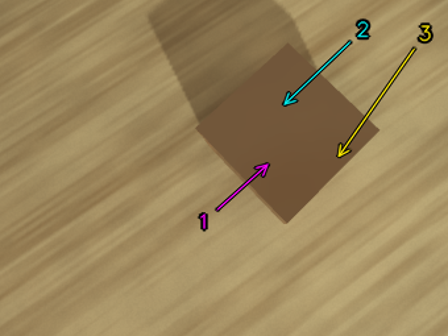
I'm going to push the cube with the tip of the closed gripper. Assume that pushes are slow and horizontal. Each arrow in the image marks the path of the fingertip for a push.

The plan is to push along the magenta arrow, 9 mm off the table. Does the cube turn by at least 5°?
No.
